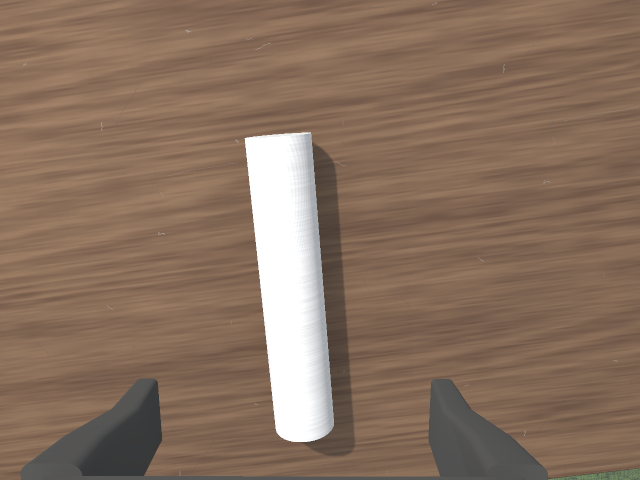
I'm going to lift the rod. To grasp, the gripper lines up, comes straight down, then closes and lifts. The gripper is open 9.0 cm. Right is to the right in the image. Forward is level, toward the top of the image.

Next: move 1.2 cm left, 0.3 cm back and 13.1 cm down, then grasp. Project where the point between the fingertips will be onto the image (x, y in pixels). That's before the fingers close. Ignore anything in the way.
[286, 292]

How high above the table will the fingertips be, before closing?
3.1 cm

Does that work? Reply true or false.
false
